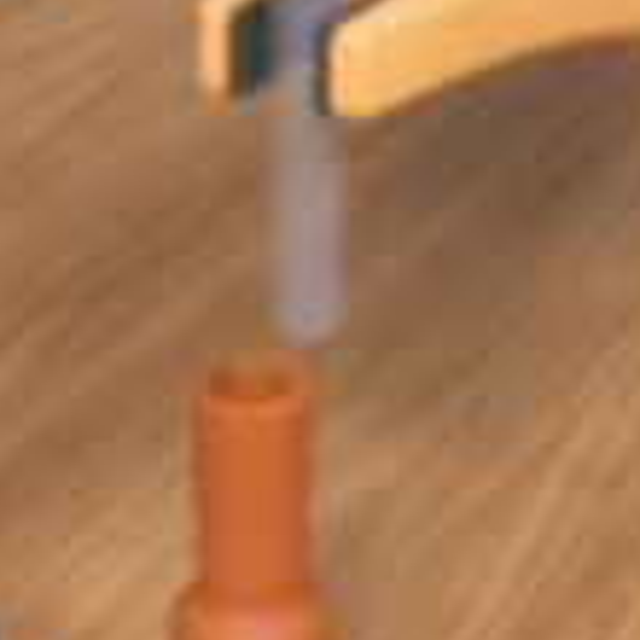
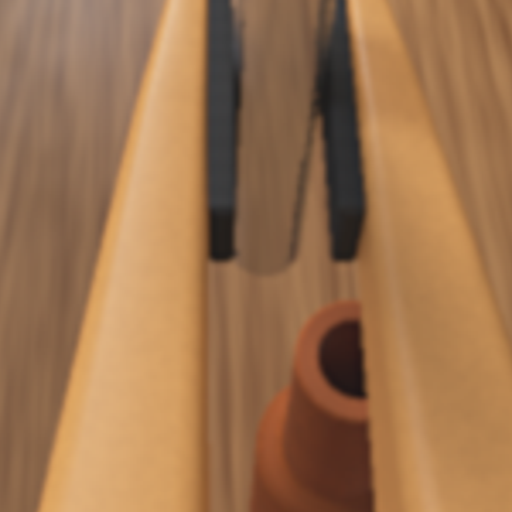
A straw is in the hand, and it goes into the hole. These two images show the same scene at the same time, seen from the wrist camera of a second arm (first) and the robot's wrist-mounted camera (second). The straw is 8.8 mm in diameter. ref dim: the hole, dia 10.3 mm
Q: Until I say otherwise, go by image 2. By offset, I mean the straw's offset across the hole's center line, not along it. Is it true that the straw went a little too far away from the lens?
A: Yes
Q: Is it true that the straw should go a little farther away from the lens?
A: No
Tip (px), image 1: (306, 321)
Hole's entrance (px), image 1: (251, 382)
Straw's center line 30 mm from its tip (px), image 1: (309, 82)
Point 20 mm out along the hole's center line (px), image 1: (251, 239)
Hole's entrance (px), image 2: (358, 358)
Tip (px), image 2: (263, 241)
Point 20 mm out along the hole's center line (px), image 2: (376, 289)
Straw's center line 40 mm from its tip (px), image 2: (280, 43)
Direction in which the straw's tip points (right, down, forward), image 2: [0.00, 0.64, 0.77]
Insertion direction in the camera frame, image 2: [0.00, 0.64, 0.77]
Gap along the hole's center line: 15 mm
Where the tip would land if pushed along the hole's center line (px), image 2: (259, 295)
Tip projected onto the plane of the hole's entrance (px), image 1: (304, 430)
